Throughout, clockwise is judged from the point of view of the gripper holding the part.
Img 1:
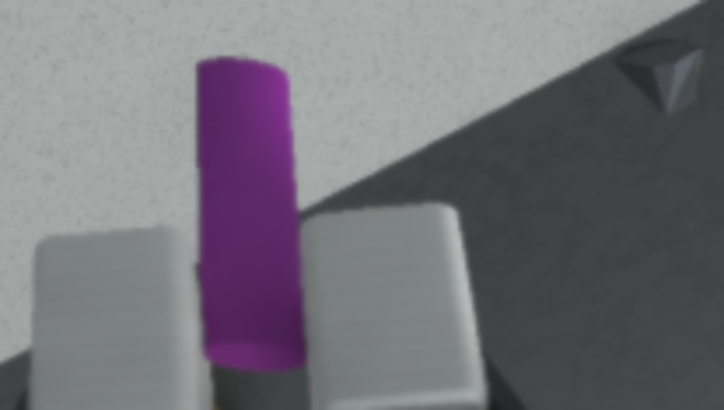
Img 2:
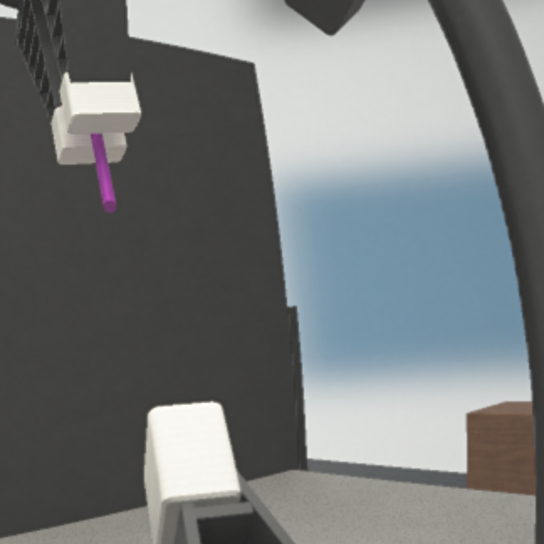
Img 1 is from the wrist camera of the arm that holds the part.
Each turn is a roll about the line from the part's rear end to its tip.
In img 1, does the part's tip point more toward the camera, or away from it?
Away

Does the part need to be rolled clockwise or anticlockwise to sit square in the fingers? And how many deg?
Anticlockwise, 18°

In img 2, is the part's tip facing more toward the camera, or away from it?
Toward

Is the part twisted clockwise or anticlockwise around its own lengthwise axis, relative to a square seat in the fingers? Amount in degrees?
Clockwise, 18°
